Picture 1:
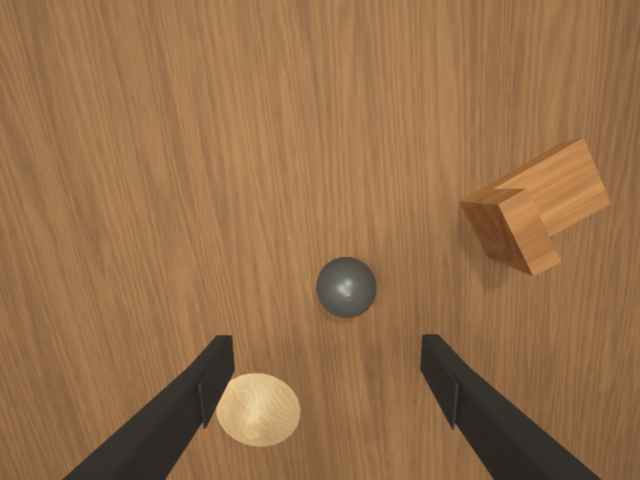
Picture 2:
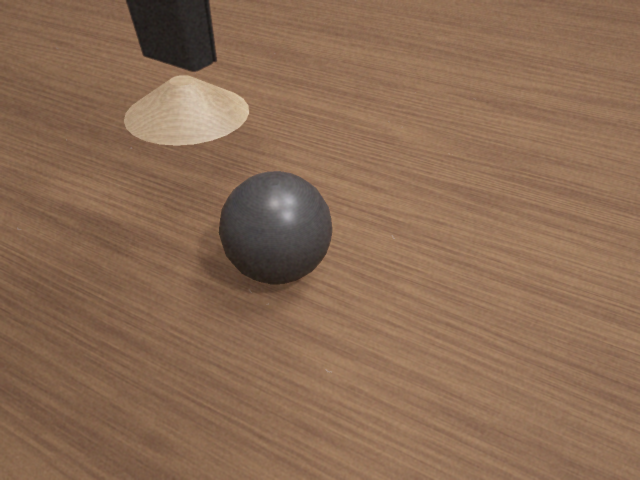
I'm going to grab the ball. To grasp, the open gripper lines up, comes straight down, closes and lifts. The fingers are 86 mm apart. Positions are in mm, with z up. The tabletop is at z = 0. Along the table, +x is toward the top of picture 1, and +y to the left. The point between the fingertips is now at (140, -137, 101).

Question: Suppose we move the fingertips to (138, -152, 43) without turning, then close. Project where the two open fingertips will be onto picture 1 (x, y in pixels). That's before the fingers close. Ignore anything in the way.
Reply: (284, 304) and (411, 303)

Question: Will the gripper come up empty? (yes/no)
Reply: yes
